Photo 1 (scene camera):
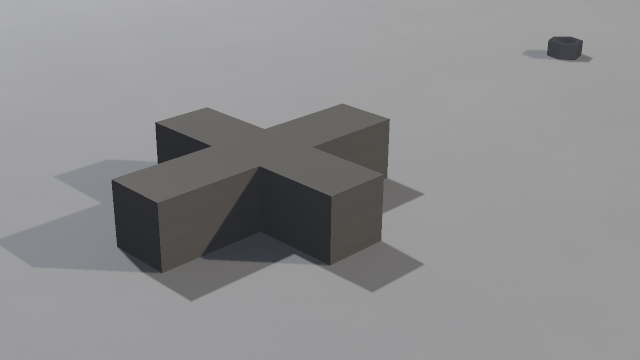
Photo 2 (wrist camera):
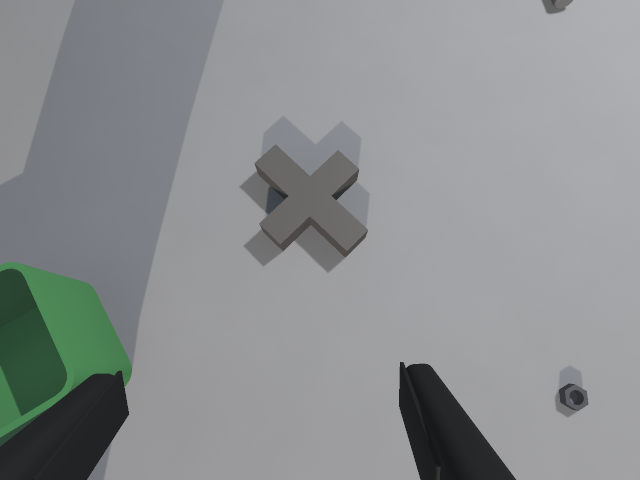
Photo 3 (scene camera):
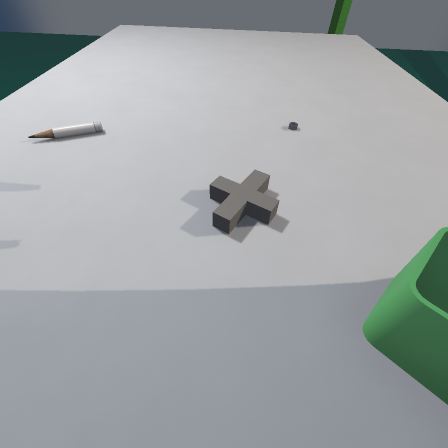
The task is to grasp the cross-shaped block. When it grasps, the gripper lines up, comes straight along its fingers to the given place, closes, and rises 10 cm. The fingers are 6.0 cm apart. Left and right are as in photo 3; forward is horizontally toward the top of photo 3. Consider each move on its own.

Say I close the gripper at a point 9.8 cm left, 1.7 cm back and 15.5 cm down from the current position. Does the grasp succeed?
No.

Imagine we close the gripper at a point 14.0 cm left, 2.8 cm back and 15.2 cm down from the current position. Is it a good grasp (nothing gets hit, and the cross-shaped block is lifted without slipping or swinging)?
No.

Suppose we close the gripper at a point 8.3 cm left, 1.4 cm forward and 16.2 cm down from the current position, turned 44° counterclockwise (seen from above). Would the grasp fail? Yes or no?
No

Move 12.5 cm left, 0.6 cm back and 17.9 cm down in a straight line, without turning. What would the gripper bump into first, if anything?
The cross-shaped block

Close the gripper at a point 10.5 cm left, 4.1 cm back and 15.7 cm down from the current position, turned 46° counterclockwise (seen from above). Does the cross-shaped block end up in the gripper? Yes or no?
Yes

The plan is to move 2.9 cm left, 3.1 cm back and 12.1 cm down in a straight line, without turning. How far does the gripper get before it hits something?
All the way

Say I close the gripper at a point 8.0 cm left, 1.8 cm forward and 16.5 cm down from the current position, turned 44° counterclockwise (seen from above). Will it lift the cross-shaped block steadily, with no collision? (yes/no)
yes

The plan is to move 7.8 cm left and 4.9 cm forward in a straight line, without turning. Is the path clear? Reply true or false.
true

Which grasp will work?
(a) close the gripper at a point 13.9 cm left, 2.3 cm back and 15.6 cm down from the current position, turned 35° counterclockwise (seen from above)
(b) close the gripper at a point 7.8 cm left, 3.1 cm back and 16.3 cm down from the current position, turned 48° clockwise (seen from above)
(b)
